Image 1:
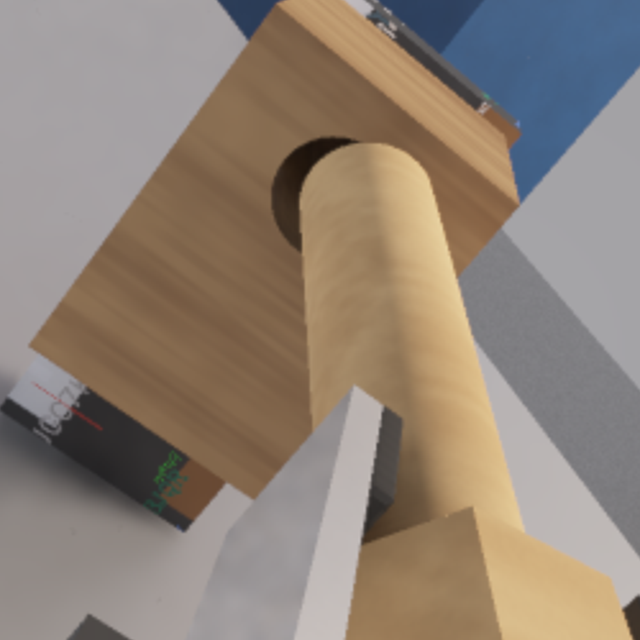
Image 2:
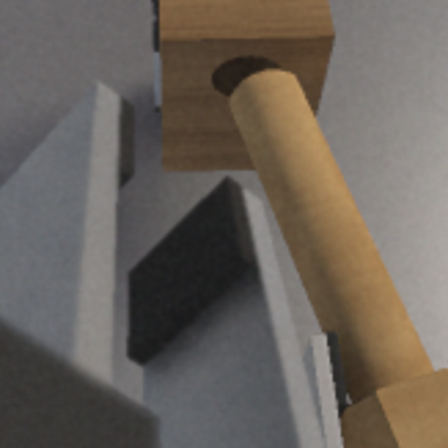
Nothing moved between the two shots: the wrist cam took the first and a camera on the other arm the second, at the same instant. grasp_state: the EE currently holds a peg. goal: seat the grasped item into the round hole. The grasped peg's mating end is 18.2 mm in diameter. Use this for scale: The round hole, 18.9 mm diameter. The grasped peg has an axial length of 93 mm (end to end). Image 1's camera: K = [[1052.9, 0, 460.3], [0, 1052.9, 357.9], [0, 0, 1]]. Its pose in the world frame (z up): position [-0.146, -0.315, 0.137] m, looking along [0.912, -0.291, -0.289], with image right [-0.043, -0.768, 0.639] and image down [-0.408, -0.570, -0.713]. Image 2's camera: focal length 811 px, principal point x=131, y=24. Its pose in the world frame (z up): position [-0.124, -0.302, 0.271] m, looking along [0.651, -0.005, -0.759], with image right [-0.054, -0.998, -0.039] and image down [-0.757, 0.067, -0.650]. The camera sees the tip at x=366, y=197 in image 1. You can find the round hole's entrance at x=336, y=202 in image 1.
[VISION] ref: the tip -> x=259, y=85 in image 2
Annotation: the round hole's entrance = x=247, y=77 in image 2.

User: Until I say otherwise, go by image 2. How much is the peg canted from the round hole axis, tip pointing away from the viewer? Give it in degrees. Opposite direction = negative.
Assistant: -8
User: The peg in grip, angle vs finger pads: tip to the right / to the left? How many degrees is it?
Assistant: 16 degrees left
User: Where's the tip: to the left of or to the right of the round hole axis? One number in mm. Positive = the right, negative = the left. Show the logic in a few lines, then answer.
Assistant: Tip at x=259, y=85, round hole at x=247, y=77
Gap along the axis ≈ 6.2 mm
Pushed straight in, it lands at x=257, y=66
Its miss has a component of 11.6 px to the right
Scale that way ≈ 3.85 px/mm
Offset = 11.6 / 3.85 = 3.0 mm
=> 3.0
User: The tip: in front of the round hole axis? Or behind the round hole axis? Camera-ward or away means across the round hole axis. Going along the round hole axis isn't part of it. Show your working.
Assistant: Image 2: tip at x=259, y=85, round hole at x=247, y=77
Image 1: tip at x=366, y=197, round hole at x=336, y=202
Let g be the gap along the axis, d the offset away from image 2's camera, and s the offset to the right in image 2
s ≈ 3.0 mm
In image 2 it looks 2.4 mm out along the axis: 0.8 g + 0.59 d - 0.01 s = 2.4
In image 1 it looks -2.4 mm out along the axis: 0.26 g + 0.96 d + 0.08 s = -2.4
Solving: g = 6.3 mm, d = -4.5 mm
=> in front
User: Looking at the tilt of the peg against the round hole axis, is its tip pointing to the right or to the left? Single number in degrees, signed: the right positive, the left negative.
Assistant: -15
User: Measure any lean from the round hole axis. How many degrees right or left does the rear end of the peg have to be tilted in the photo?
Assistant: 15° left.
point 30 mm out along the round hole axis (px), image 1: x=308, y=262
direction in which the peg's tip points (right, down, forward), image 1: [-0.15, -0.59, 0.79]
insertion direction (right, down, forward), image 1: [0.00, -0.38, 0.93]
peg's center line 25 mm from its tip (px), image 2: x=298, y=172
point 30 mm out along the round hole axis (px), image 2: x=258, y=177
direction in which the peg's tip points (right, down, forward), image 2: [-0.28, -0.79, 0.55]
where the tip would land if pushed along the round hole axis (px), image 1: x=369, y=187
